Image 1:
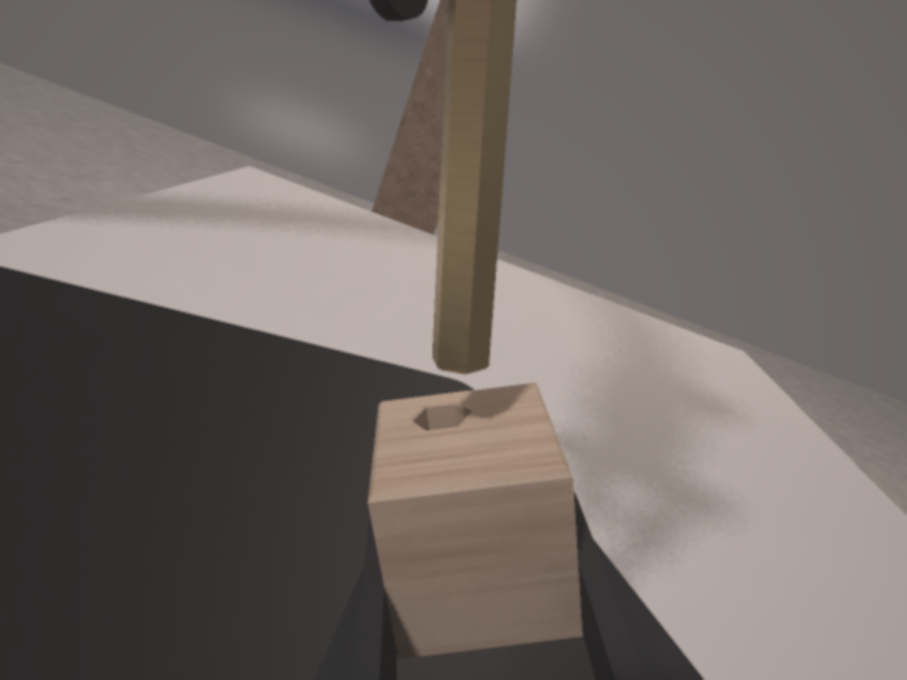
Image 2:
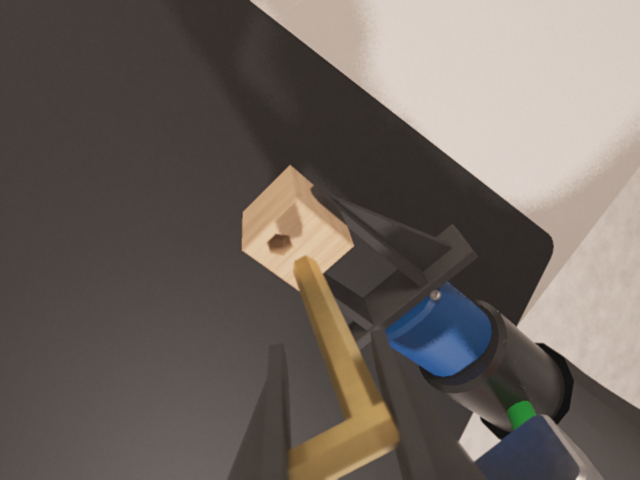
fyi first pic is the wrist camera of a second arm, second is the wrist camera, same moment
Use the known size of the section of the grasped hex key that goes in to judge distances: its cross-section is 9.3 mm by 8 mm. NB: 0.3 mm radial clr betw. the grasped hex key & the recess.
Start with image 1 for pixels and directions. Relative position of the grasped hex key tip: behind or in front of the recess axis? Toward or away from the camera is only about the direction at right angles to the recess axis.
In front
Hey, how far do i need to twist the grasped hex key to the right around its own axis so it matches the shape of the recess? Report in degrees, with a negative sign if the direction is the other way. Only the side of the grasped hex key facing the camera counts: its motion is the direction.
21.2
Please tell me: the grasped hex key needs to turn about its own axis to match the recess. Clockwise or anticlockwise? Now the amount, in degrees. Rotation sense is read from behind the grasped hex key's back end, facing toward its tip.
Anticlockwise, 21.2 degrees
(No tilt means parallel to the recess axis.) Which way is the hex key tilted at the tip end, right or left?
Left
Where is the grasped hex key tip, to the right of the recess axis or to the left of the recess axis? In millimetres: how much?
Right, 4.1 mm
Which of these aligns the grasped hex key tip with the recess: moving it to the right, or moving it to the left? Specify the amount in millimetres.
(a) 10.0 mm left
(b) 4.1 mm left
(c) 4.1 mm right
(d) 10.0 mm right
b
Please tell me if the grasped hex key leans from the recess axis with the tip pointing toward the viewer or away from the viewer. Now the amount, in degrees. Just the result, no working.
Toward, 3.2 degrees
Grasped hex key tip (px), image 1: (459, 365)
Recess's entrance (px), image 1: (440, 415)
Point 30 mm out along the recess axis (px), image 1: (416, 244)
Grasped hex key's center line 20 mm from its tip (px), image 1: (467, 236)
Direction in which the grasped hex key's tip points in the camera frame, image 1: [-0.05, 0.95, 0.32]
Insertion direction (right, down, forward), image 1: [0.12, 0.92, 0.37]
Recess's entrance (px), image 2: (279, 244)
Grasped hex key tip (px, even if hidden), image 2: (304, 266)
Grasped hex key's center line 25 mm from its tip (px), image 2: (318, 300)
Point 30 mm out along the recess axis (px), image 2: (284, 294)
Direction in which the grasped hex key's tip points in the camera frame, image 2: [-0.19, -0.37, 0.91]
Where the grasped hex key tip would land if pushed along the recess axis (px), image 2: (301, 248)
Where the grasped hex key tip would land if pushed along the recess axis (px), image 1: (468, 433)
